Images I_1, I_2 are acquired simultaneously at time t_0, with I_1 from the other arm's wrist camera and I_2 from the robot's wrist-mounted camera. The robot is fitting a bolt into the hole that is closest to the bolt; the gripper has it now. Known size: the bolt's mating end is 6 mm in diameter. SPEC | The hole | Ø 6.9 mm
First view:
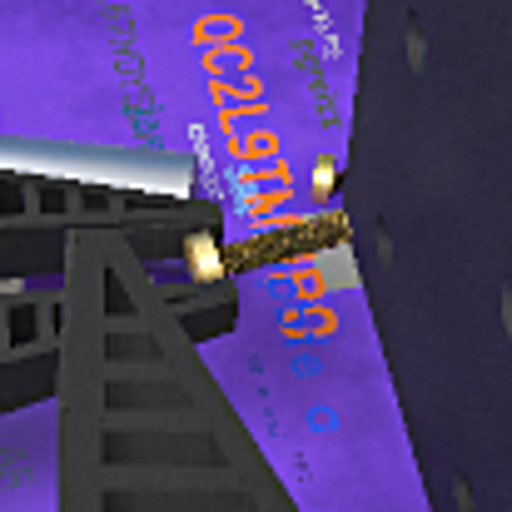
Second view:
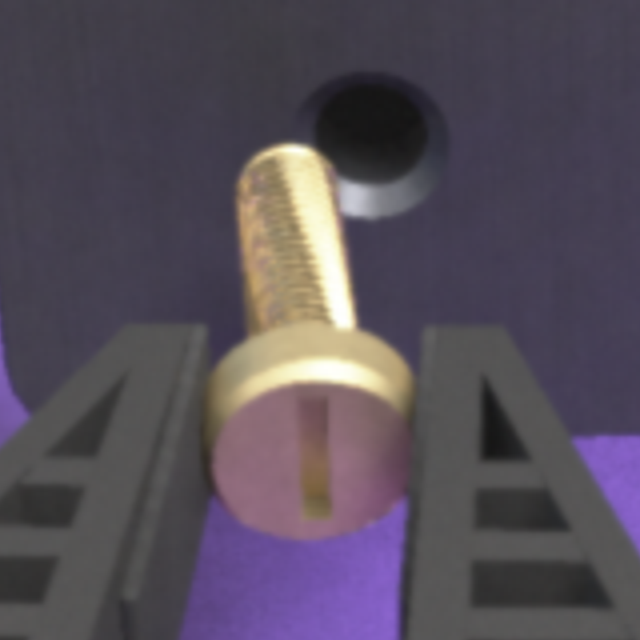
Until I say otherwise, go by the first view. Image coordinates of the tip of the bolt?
(346, 226)
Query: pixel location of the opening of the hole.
(383, 243)
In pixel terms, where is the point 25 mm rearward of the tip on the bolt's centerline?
(199, 269)
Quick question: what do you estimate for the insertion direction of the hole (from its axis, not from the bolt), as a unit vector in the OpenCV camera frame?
[0.99, -0.14, 0.06]
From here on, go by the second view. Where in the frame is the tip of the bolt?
(288, 187)
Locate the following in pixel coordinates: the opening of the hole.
(370, 145)
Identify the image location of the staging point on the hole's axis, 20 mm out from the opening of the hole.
(359, 305)
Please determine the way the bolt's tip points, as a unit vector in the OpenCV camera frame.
[-0.12, -0.57, 0.82]
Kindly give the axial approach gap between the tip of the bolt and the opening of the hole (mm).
5.0 mm
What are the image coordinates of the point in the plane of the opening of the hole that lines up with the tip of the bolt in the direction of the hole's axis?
(292, 150)
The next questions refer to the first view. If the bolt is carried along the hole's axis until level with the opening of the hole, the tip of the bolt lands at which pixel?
(376, 222)
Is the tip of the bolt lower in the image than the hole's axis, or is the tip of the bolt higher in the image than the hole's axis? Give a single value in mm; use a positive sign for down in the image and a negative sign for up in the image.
-3.7
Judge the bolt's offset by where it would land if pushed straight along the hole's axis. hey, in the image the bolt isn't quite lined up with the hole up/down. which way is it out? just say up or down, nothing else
up
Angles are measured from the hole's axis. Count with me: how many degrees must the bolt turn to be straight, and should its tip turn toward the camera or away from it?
2 degrees, away from the camera.
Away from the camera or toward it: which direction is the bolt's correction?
Toward the camera.
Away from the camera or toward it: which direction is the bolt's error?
Away from the camera.
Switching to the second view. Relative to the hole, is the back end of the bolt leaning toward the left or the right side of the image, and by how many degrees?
Toward the right side, 6 degrees
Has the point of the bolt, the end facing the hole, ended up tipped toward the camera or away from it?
Toward the camera
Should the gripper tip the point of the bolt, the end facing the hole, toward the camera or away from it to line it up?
Away from it
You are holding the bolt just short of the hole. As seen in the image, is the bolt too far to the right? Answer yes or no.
No
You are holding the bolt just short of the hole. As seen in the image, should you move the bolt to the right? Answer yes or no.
Yes
